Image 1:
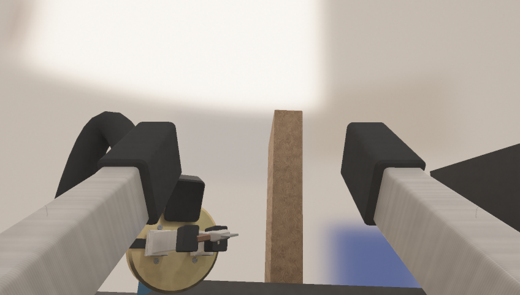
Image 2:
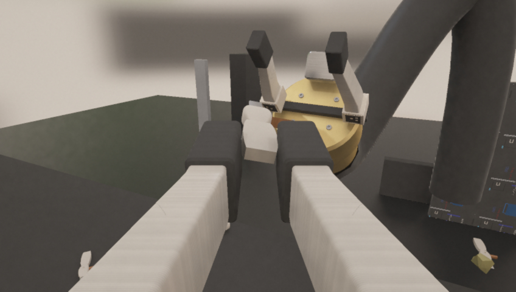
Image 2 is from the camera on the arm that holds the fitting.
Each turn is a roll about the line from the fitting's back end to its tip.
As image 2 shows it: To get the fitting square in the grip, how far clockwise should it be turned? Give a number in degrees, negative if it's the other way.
-11
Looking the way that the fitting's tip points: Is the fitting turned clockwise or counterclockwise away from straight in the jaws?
clockwise
